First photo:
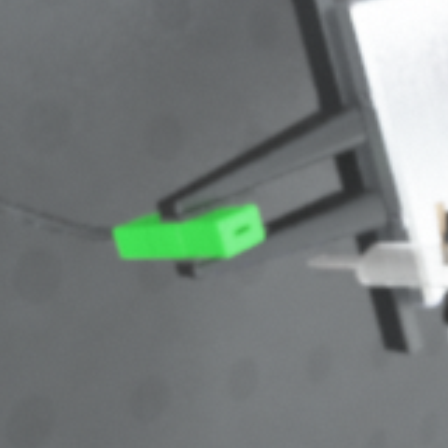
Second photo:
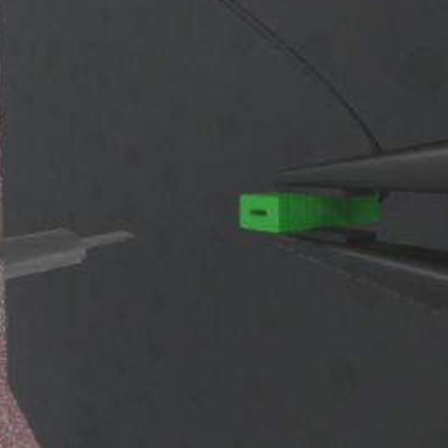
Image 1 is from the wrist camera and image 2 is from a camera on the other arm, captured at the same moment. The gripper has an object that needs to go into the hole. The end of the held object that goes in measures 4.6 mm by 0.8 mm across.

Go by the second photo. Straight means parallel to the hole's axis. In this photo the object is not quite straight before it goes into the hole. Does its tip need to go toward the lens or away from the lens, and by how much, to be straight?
Toward the lens, 3°

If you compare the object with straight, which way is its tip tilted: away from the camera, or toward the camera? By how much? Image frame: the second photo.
Away from the camera, 3 degrees

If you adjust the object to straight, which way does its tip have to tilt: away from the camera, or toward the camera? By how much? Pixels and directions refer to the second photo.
Toward the camera, 3 degrees

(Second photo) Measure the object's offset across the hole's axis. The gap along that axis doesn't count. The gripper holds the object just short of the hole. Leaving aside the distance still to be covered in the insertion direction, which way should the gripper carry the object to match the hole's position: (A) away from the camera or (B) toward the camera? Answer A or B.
B

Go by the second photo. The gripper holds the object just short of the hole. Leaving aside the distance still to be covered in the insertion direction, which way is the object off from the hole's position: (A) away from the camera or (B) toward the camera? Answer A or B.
A

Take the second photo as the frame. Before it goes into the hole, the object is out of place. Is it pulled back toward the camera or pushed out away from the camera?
Pushed out

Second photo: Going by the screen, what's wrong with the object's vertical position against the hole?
It's low

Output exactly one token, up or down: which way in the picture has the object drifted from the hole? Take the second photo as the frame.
down

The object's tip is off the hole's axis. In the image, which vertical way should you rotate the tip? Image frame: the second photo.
Down

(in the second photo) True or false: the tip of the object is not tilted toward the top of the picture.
False
